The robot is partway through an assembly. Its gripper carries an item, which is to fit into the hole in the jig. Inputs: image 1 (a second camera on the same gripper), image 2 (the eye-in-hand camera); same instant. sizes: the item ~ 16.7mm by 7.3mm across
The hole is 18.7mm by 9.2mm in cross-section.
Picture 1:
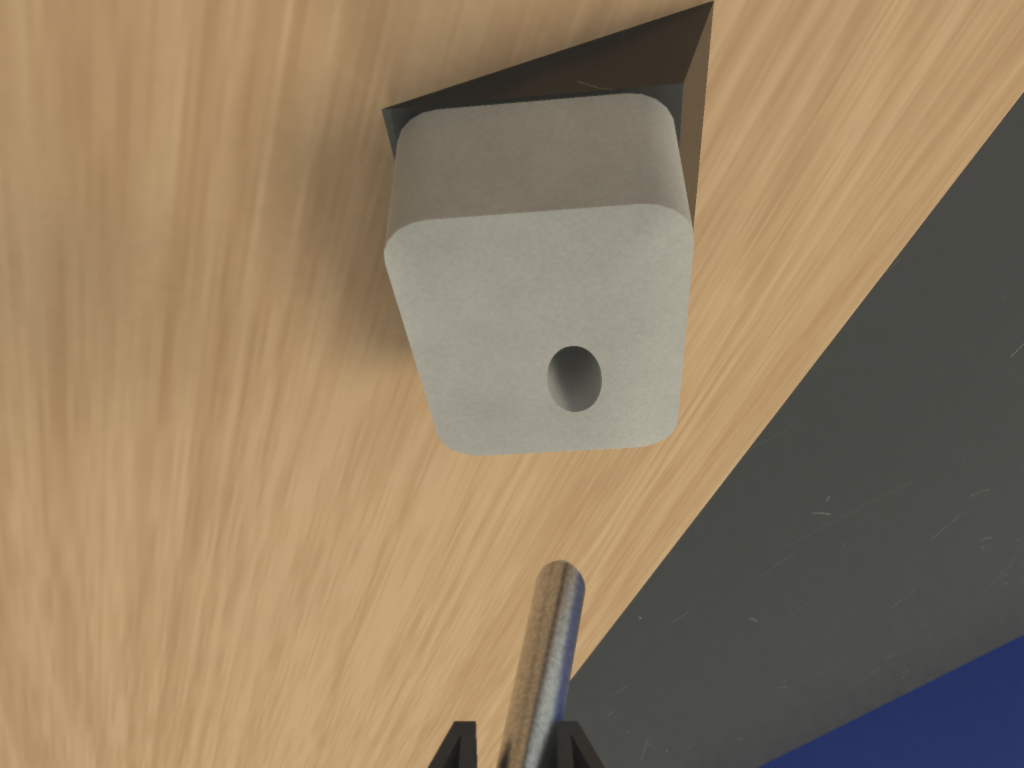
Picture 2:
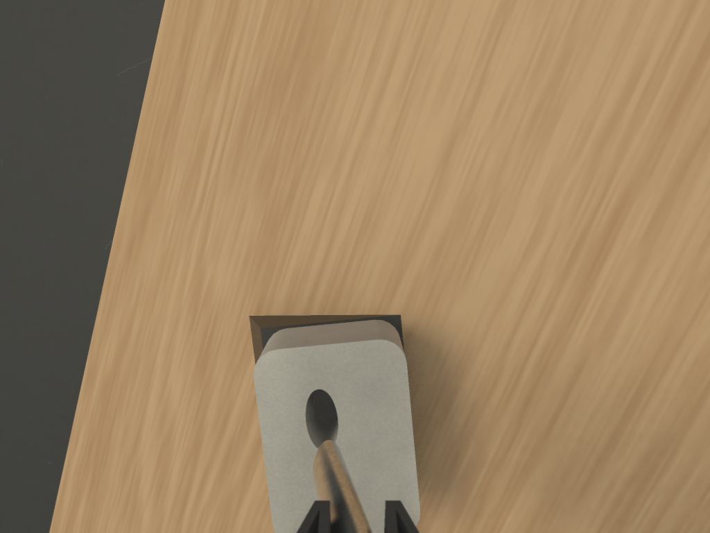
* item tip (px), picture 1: [560, 585]
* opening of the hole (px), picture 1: [574, 380]
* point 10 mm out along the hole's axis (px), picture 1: [577, 430]
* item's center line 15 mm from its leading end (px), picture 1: [541, 685]
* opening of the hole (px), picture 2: [321, 420]
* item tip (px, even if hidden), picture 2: [328, 473]
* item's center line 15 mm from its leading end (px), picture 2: [340, 510]
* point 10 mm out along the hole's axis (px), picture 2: [319, 434]
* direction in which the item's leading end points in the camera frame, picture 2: [-0.21, -0.18, 0.96]
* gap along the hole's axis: 35.7 mm
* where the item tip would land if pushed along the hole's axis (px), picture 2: [333, 413]
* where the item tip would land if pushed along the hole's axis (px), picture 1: [553, 388]
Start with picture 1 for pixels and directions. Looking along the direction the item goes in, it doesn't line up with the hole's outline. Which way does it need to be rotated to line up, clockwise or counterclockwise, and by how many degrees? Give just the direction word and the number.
counterclockwise 5.7
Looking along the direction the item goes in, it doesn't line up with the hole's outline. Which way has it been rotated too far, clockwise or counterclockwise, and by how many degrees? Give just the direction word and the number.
clockwise 5.7
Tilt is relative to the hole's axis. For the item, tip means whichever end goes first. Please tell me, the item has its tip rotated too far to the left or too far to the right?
Too far to the right.
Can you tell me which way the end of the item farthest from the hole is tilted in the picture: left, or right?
Left
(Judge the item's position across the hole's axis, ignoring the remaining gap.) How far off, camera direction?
1.9 mm too far from the camera.
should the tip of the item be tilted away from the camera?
no
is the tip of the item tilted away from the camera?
yes
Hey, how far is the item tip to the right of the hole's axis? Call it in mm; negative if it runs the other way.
-3.5
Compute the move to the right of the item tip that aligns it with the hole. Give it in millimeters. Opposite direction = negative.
+3.5
